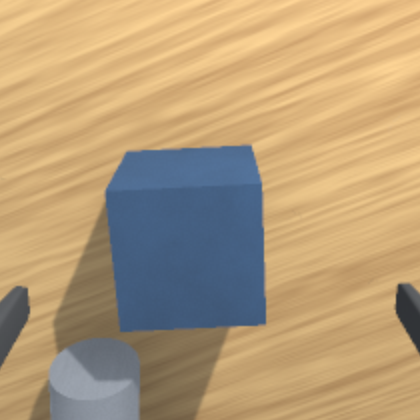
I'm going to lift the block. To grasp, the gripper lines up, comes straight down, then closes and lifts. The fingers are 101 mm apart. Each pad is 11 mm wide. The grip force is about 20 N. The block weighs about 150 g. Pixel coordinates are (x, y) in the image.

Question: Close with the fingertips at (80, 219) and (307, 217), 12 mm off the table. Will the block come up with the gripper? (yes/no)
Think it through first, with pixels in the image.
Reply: Way in: clear.
The fingers overlap it by 37 mm from their tips.
Width at the pads: 56 mm
Once gripped, the pads press on it head-on.
Weight: about 150 g
Center of mass: (190, 231), 1 mm horizontally from the middle of where it's gripped
The pads can hold that.
Answer: yes
